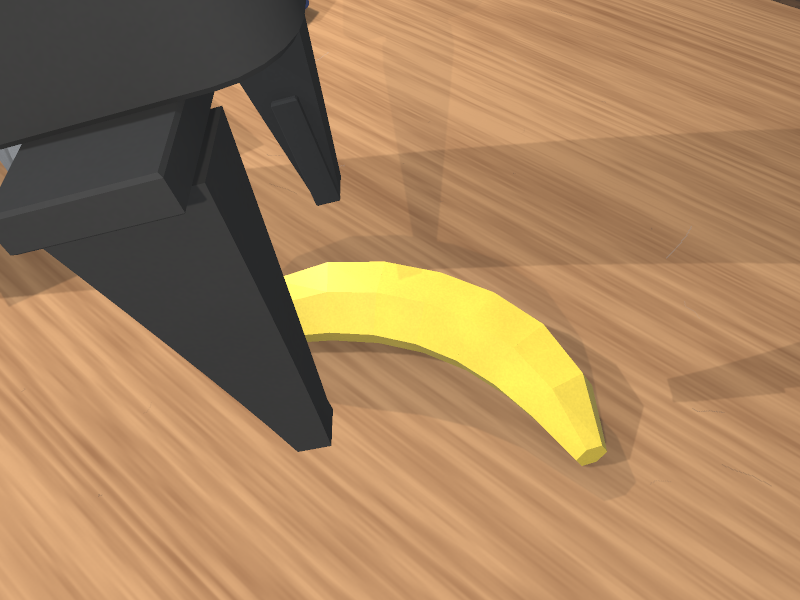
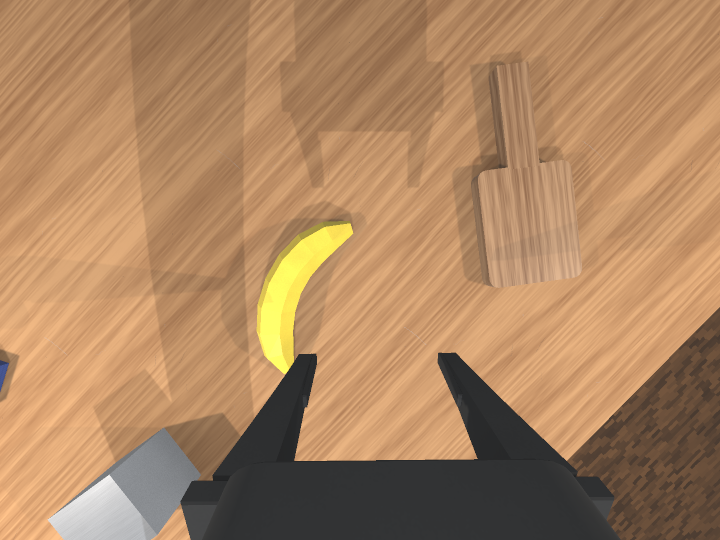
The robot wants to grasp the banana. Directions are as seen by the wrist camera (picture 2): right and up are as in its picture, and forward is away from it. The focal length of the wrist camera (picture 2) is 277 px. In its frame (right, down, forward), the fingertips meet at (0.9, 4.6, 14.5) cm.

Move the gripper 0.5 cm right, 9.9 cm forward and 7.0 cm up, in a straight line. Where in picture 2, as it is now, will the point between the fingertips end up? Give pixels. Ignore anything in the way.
(376, 242)

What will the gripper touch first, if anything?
The banana

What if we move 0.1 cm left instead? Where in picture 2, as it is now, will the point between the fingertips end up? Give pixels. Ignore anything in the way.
(374, 357)

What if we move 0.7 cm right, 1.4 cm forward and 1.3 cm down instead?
(388, 373)

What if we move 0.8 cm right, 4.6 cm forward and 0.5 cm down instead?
(384, 343)

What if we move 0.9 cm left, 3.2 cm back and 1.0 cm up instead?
(361, 357)

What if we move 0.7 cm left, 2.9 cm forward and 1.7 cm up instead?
(363, 316)

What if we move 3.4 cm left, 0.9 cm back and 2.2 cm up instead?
(310, 319)

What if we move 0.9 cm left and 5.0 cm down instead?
(360, 454)
